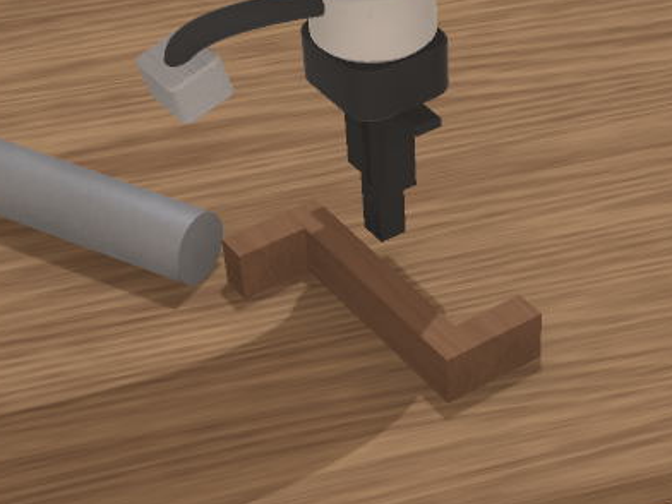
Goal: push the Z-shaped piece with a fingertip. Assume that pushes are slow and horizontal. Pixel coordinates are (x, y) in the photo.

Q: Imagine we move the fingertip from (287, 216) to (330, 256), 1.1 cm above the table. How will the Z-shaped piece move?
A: It slides along with almost no turn.
